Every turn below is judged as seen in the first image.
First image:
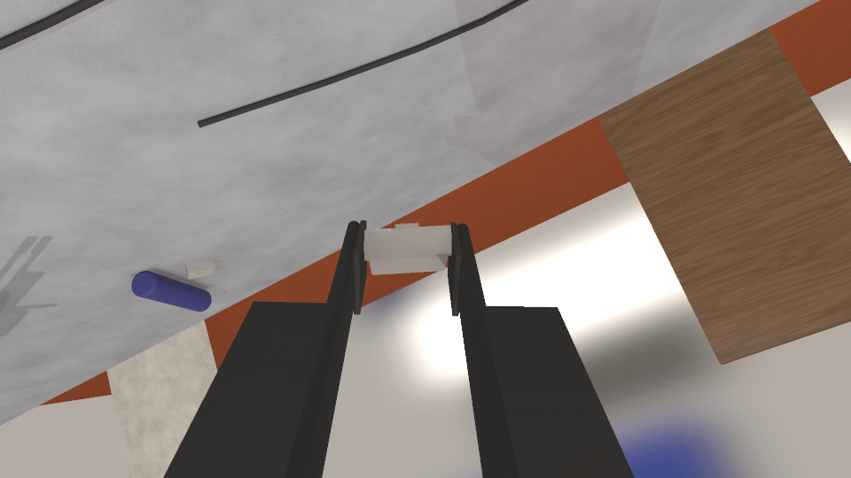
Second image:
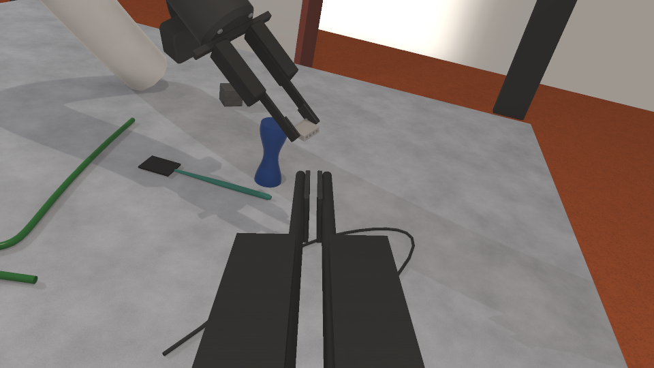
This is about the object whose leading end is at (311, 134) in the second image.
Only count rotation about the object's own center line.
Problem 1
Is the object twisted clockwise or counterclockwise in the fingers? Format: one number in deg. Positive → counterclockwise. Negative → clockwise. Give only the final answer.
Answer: +5

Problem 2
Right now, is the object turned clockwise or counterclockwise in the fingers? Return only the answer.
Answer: Counterclockwise
